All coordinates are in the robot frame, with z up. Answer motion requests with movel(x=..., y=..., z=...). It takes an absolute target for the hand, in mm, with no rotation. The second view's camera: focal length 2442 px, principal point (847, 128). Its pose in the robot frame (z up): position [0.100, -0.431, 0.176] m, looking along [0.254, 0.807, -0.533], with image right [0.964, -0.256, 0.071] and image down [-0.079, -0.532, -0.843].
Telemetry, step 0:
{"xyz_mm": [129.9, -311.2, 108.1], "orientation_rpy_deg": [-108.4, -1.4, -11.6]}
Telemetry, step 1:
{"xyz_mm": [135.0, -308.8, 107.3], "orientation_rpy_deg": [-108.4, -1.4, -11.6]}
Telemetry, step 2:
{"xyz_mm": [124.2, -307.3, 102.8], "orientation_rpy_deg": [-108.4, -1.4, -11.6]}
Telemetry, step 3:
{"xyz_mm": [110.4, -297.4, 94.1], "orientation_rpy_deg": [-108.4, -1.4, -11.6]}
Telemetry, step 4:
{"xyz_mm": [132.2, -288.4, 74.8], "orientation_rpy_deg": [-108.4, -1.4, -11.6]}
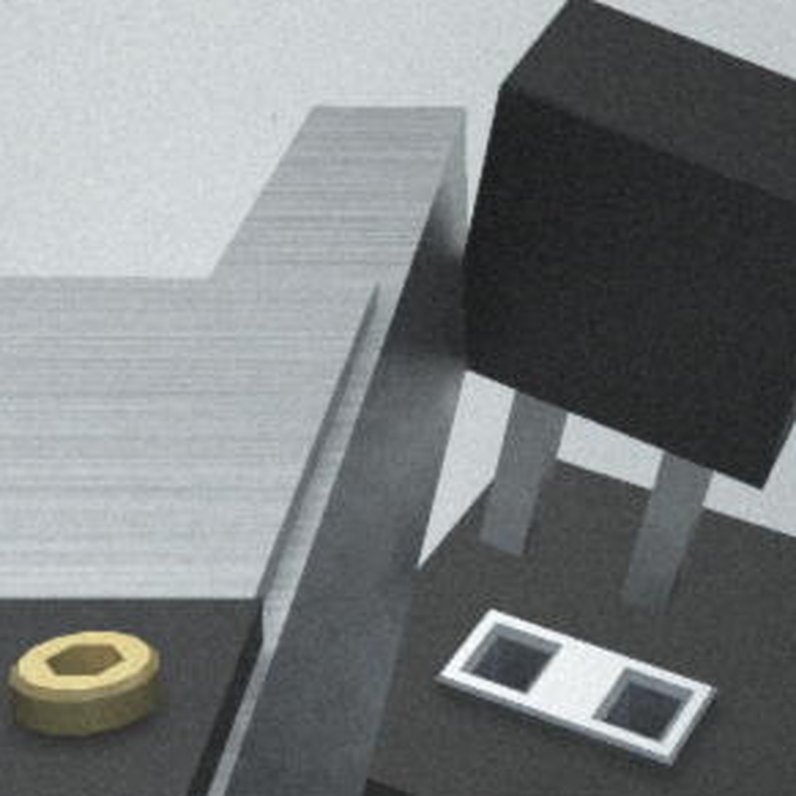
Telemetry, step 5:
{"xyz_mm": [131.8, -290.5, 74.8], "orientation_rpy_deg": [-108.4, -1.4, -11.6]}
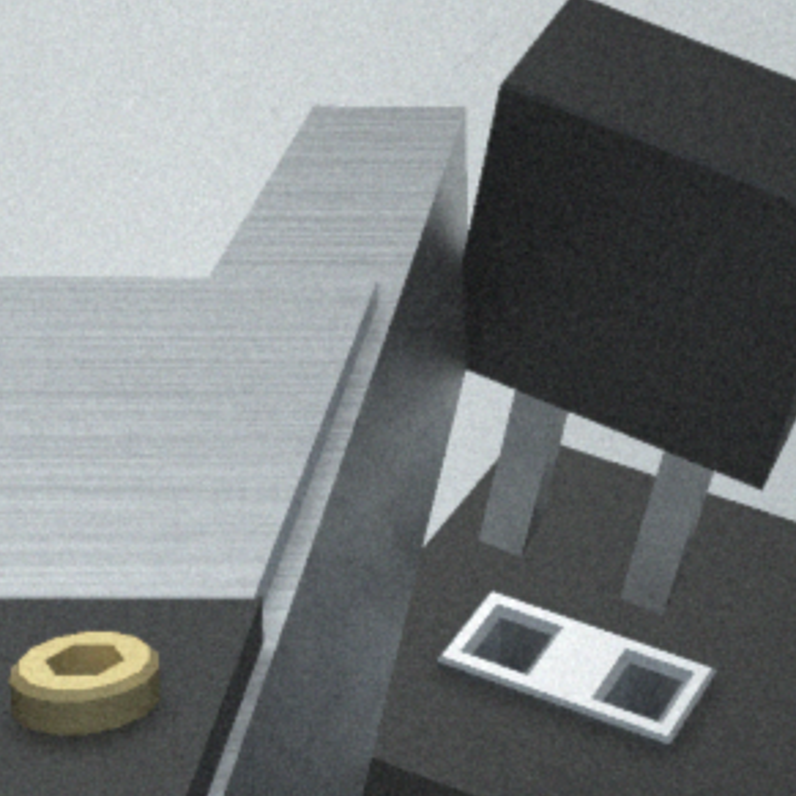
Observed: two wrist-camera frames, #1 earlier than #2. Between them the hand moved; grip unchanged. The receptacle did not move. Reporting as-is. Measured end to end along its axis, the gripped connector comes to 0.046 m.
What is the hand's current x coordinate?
131.8
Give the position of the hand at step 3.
[110.4, -297.4, 94.1]
